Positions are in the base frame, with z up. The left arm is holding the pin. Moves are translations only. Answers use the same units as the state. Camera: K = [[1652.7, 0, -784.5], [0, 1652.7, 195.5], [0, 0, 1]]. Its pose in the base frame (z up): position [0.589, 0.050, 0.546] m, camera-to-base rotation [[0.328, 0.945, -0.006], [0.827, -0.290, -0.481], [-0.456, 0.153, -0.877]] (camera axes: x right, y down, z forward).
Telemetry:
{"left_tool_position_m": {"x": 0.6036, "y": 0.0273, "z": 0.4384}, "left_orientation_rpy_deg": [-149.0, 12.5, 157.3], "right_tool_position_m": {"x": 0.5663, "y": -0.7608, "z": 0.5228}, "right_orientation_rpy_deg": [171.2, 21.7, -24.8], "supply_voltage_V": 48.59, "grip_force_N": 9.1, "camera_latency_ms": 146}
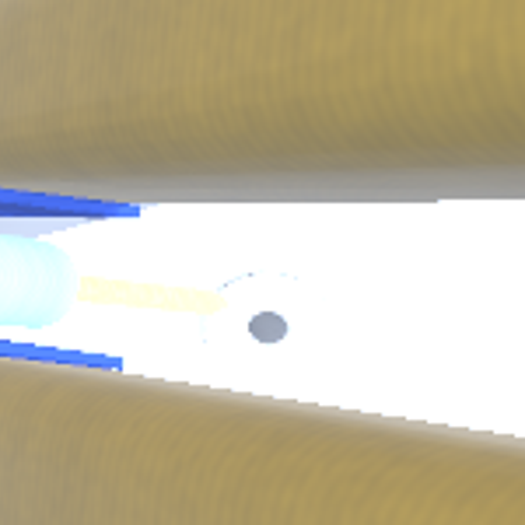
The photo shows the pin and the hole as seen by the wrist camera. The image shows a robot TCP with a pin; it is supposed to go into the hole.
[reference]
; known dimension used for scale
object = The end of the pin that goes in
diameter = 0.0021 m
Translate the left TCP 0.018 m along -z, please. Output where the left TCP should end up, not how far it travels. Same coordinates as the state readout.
{"x": 0.6036, "y": 0.0273, "z": 0.4204}
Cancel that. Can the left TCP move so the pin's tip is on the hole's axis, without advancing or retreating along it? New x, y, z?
{"x": 0.6126, "y": 0.0299, "z": 0.4384}
